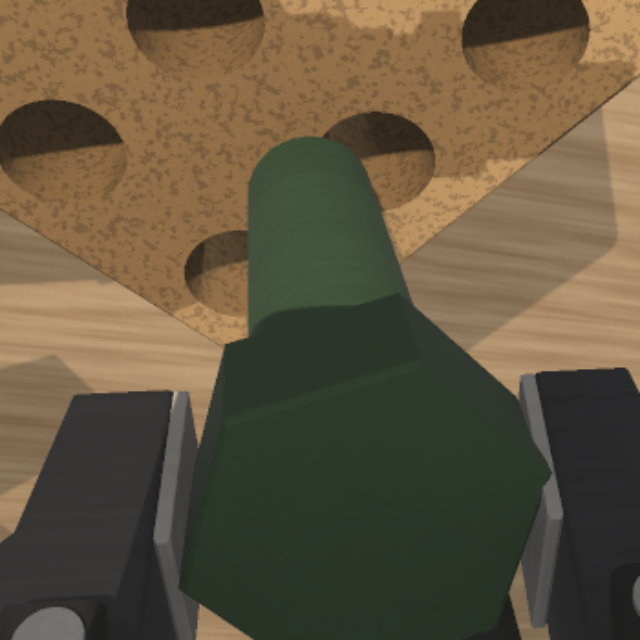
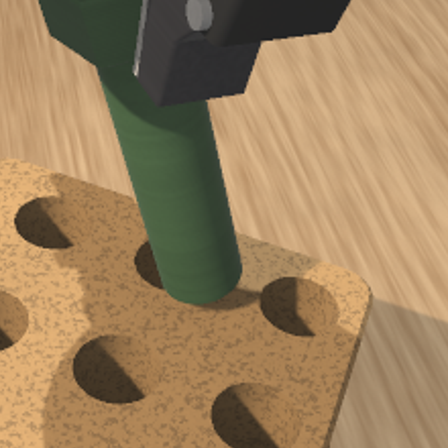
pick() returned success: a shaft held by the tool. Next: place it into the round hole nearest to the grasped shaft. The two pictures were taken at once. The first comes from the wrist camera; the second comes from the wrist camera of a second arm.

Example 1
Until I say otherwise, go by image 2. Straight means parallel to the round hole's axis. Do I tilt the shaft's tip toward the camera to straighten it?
Yes.

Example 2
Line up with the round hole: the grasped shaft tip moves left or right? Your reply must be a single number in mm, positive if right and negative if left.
-7.0

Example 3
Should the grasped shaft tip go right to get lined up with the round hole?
No

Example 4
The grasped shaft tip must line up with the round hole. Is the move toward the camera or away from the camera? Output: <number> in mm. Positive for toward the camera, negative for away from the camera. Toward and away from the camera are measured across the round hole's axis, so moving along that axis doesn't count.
-7.2

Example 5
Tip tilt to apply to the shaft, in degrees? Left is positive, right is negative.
+17°

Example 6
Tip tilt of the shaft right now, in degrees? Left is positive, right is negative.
-17°

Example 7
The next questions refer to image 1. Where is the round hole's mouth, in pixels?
(374, 163)

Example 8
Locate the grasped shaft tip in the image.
(309, 191)

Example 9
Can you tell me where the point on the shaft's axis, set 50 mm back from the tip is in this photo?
(335, 344)

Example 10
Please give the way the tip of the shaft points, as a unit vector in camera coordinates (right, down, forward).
[-0.17, -0.33, 0.93]

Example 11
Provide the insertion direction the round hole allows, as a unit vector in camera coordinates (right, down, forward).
[-0.09, -0.60, 0.80]

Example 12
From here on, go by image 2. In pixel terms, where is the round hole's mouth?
(174, 263)

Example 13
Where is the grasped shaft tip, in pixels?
(203, 278)

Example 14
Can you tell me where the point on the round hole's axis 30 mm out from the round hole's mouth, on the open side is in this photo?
(191, 161)

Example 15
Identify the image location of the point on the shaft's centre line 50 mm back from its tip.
(157, 103)

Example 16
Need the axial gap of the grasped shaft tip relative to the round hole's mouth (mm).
3.9 mm

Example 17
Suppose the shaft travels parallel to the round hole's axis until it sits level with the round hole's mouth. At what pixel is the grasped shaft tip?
(200, 290)

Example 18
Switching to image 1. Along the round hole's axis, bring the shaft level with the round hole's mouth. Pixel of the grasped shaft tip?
(309, 175)

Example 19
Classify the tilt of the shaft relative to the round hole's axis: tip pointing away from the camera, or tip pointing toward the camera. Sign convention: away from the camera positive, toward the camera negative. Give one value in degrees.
+17

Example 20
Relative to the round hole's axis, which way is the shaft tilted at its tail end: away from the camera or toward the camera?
Toward

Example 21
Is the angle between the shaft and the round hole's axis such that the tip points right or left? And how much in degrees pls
Left, 4 deg
